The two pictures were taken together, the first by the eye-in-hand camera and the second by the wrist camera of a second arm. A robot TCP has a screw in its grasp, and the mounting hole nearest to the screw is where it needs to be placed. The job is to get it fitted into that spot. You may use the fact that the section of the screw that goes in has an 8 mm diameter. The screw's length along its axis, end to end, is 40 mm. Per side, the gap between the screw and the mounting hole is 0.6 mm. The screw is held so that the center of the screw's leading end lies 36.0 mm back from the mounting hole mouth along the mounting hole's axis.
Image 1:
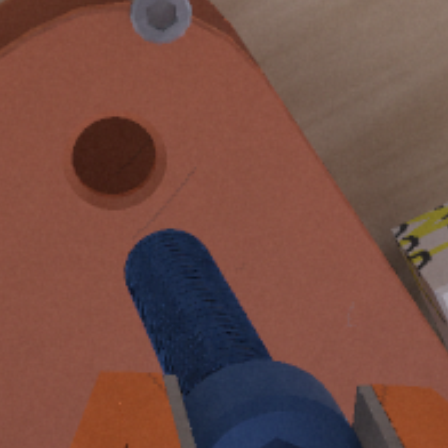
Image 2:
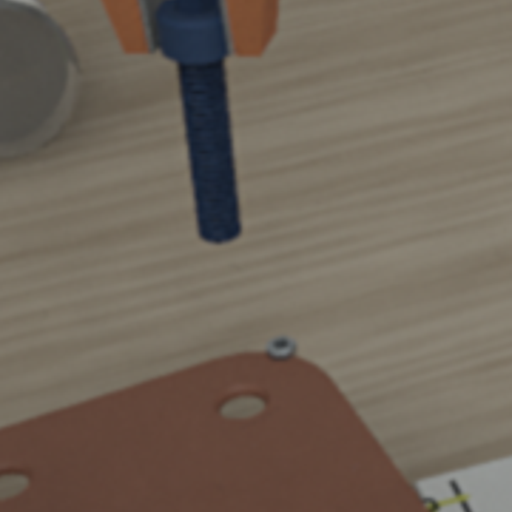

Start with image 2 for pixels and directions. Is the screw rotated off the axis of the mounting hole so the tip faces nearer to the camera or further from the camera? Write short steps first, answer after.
Tip at (219, 232)
30 mm back along its center line: (201, 67)
If it were straight, that would be at (188, 65)
The difference has a component of 2.9 px nearer to the camera
At about 2.66 px/mm, that's 2.9 / 2.66 = 1.1 mm
Its rear end leans asin(1.1 / 30) = 2° that way, so its tip points further from the camera
Answer: further
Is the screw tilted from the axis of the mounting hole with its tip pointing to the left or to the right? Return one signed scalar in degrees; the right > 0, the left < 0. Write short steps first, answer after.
Tip at (219, 232)
30 mm back along its center line: (201, 67)
If it were straight, that would be at (188, 65)
The difference has a component of 12.7 px to the right
At about 6.25 px/mm, that's 12.7 / 6.25 = 2.0 mm
Its rear end leans asin(2.0 / 30) = 4° that way, so its tip points to the left
Answer: -4
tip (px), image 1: (167, 269)
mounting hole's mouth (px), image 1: (115, 160)
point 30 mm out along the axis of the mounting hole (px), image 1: (140, 256)
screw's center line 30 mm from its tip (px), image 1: (244, 421)
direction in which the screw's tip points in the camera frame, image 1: [-0.09, -0.24, 0.97]
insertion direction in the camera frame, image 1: [-0.02, -0.24, 0.97]
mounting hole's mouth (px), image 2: (241, 400)
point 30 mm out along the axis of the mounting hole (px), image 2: (214, 265)
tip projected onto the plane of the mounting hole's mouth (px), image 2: (251, 398)
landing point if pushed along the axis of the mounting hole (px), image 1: (132, 152)
